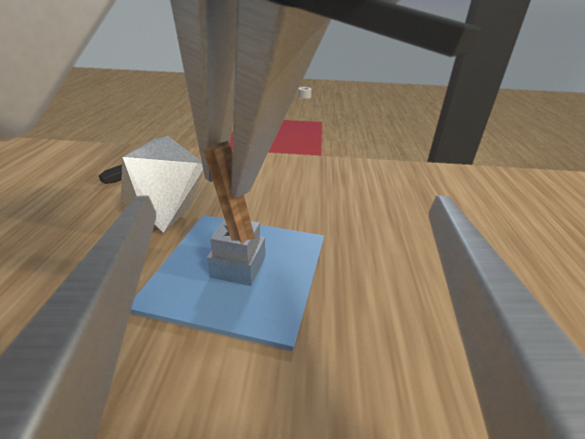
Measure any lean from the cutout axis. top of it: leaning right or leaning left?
left
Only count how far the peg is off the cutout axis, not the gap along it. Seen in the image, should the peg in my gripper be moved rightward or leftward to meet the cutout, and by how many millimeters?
Leftward, 3.5 mm
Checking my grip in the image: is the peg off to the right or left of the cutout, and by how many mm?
Right, 3.5 mm
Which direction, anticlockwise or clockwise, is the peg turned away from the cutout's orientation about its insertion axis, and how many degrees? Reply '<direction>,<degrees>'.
clockwise,23
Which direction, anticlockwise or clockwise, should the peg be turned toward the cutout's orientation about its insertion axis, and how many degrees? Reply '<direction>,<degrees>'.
anticlockwise,23
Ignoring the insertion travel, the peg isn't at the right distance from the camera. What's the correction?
Move it farther from the camera.
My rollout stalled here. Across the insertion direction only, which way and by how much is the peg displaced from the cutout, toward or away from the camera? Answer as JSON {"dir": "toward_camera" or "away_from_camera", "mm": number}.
{"dir": "toward_camera", "mm": 12.2}
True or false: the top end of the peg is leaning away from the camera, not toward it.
True
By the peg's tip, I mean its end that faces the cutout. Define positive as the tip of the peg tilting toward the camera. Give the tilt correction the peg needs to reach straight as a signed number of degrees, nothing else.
-4
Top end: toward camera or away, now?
away
